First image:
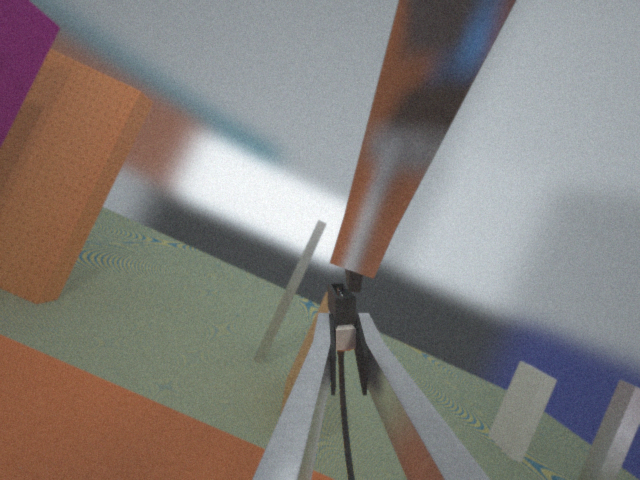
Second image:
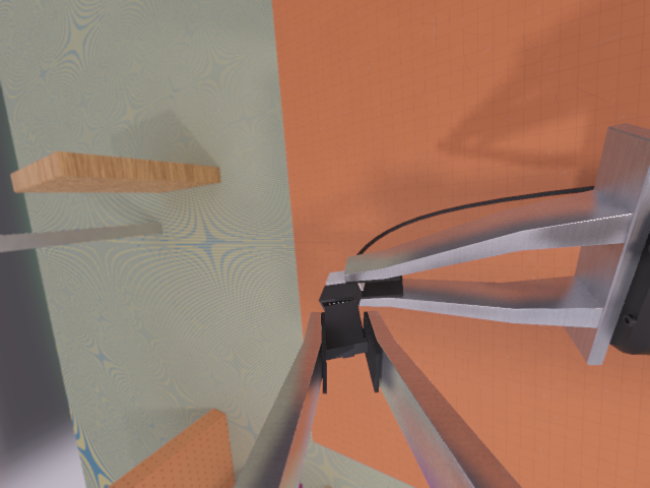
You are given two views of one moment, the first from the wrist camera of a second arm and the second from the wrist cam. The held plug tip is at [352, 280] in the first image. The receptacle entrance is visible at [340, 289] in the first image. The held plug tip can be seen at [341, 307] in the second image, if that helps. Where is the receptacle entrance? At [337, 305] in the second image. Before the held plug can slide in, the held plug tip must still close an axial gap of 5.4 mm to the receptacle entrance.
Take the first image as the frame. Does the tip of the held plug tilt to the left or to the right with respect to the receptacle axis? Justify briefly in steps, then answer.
Tip at [352, 280]
10 mm back along its center line: [355, 259]
If it were straight, that would be at [352, 256]
The difference has a component of 2.6 px to the right
At about 2.56 px/mm, that's 2.6 / 2.56 = 1.0 mm
Its rear end leans asin(1.0 / 10) = 6° that way, so its tip points to the left
Answer: Left

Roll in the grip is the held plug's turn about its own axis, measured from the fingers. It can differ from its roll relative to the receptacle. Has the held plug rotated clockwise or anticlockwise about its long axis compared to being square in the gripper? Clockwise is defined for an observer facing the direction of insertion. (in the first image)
Anticlockwise

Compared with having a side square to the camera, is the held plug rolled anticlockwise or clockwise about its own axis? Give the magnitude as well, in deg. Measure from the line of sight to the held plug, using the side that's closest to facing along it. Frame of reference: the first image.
Anticlockwise, 10°

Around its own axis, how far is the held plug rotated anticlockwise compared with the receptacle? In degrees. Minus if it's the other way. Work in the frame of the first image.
-8

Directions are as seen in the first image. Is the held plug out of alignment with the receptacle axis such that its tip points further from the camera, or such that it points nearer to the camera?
Further

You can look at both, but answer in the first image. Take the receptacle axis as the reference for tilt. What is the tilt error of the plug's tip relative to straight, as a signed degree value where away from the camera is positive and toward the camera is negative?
+19°

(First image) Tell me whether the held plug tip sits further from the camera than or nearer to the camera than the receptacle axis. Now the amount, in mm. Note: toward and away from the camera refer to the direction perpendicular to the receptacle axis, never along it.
Nearer, 3.8 mm
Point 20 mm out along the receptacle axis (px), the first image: [340, 243]
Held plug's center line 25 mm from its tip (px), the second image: [346, 348]
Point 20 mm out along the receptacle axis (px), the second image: [326, 338]
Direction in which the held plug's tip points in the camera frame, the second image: [-0.03, -0.45, 0.89]
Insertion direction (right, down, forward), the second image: [0.28, -0.56, 0.78]
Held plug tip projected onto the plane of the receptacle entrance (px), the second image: [343, 298]
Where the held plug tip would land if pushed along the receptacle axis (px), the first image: [352, 292]
